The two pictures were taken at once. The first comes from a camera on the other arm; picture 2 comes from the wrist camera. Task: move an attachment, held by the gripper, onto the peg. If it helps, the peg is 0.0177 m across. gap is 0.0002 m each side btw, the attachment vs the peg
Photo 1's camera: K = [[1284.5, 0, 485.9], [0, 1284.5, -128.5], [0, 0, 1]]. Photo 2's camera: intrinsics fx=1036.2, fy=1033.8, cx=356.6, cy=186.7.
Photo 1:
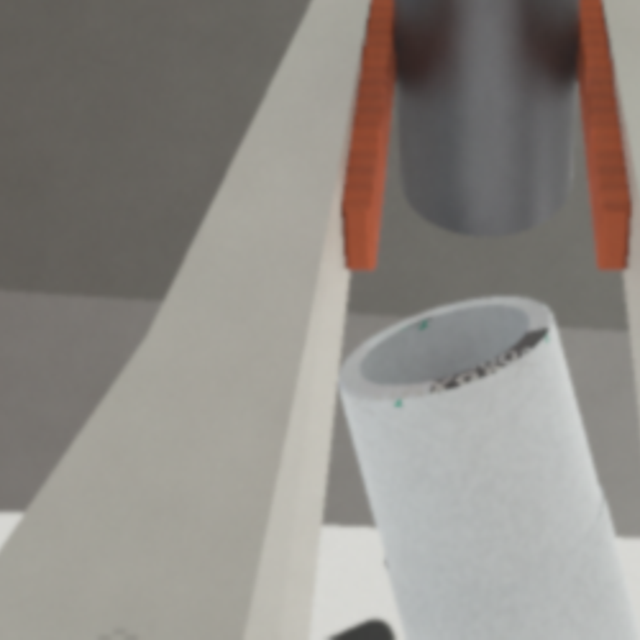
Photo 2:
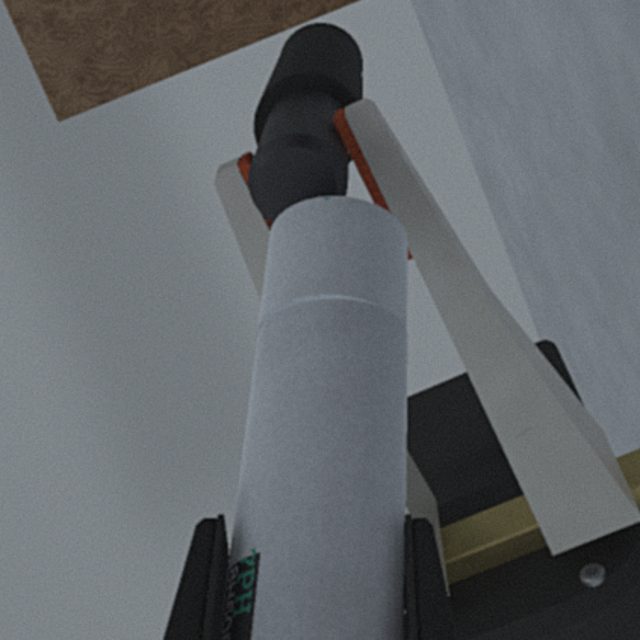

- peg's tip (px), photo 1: [486, 189]
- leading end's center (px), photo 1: [444, 343]
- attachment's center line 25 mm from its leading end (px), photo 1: [507, 577]
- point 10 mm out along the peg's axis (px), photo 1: [486, 260]
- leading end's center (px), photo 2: [338, 241]
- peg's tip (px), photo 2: [297, 185]
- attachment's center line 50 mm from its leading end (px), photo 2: [318, 533]
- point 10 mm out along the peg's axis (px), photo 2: [294, 202]
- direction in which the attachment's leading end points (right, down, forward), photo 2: [0.04, -0.74, 0.67]
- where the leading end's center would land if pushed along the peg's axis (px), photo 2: [340, 216]
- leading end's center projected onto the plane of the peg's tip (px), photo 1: [442, 248]
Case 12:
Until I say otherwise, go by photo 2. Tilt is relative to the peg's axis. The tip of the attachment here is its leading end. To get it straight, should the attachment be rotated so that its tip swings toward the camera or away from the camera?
Away from the camera
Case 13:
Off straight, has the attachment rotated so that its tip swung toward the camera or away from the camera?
Toward the camera
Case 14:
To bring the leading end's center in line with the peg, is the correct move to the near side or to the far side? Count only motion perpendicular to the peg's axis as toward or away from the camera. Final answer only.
near side
